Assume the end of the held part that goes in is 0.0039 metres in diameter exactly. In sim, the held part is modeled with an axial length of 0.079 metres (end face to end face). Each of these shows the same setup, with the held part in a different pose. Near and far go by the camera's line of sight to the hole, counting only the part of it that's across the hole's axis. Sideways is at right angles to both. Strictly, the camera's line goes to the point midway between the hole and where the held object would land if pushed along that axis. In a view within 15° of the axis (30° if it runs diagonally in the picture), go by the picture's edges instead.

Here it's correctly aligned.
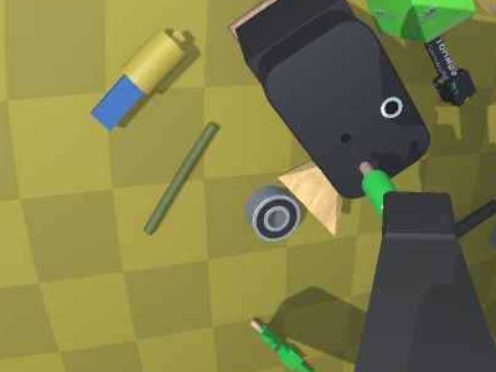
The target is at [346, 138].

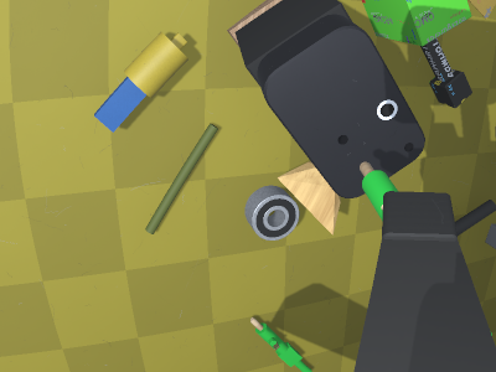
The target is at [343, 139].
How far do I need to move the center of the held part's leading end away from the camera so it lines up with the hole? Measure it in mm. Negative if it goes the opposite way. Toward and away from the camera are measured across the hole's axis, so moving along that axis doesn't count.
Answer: 3
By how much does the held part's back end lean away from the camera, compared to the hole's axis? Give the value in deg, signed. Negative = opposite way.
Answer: 0
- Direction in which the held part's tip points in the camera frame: [-0.32, -0.50, 0.80]

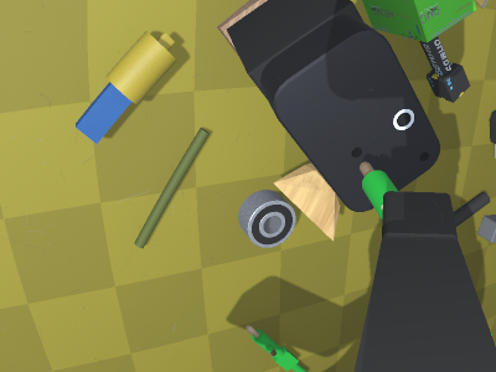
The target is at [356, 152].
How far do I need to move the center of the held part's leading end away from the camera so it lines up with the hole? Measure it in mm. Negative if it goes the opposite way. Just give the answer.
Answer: 2
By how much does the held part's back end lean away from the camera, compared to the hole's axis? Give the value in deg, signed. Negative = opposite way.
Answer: -5
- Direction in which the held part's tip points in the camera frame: [-0.32, -0.50, 0.80]

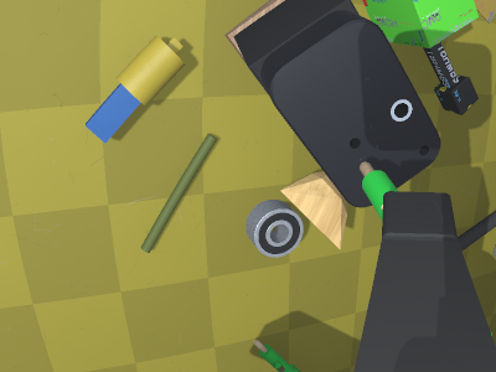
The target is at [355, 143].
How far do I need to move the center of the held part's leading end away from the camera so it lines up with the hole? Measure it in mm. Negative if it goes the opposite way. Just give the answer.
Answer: -1
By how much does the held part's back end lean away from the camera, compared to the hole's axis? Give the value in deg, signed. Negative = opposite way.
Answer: 1
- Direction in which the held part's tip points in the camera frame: [-0.32, -0.50, 0.80]

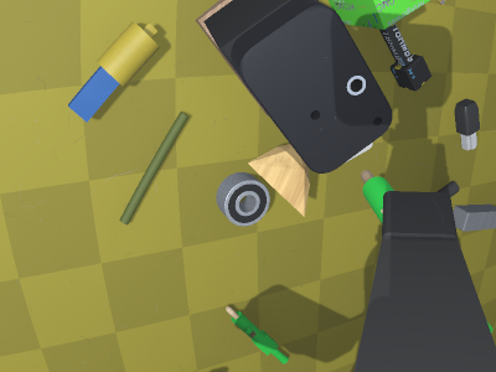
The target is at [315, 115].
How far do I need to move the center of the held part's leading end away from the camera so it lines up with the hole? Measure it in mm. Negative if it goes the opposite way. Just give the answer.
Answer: -7
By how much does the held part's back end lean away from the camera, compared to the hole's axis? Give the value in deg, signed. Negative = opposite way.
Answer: -7
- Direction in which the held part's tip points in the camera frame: [-0.31, -0.45, 0.84]

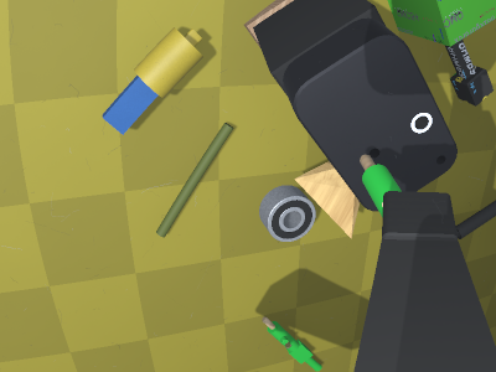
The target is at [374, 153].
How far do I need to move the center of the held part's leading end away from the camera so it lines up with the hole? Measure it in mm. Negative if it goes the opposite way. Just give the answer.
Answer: 9
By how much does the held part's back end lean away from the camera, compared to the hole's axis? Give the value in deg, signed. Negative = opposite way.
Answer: 0
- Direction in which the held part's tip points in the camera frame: [-0.32, -0.55, 0.77]

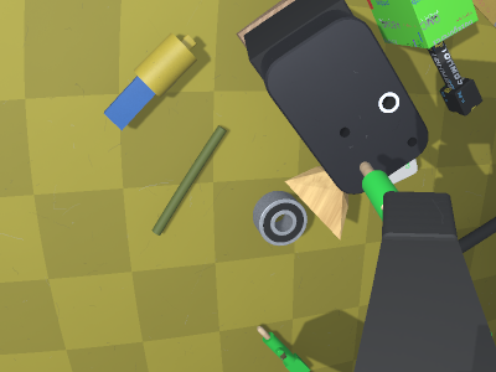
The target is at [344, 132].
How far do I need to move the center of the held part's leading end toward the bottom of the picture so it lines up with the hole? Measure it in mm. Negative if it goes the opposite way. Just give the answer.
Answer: -1
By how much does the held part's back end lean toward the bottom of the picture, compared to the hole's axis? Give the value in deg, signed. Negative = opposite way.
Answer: 4
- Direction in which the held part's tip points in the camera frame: [-0.32, -0.50, 0.80]

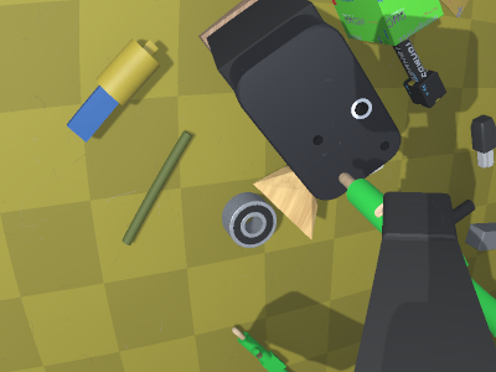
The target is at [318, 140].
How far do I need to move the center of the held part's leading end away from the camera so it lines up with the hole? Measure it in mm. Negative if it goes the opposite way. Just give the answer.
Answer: -1
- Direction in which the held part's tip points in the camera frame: [-0.49, -0.42, 0.77]
